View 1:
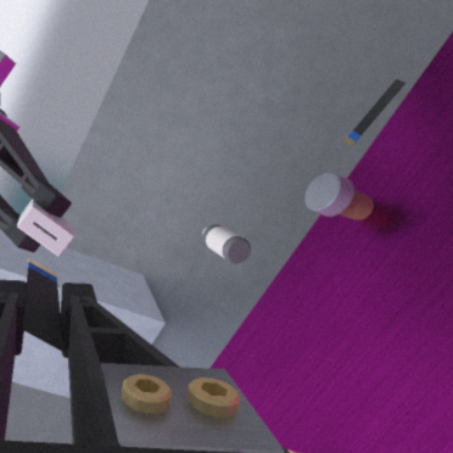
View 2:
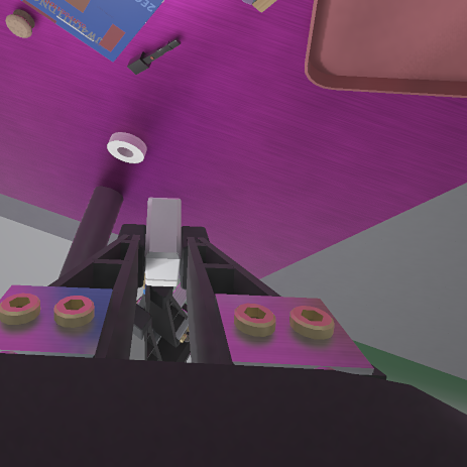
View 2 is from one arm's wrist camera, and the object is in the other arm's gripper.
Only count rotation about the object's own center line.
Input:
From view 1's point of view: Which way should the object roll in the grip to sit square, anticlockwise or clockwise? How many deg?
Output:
28° anticlockwise
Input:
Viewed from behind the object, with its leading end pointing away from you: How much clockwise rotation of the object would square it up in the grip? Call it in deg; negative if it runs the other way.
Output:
-28
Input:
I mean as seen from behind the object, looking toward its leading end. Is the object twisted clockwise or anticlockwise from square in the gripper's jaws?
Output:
Clockwise
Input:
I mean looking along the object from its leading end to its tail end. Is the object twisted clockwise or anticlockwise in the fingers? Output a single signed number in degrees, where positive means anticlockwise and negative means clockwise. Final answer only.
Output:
28
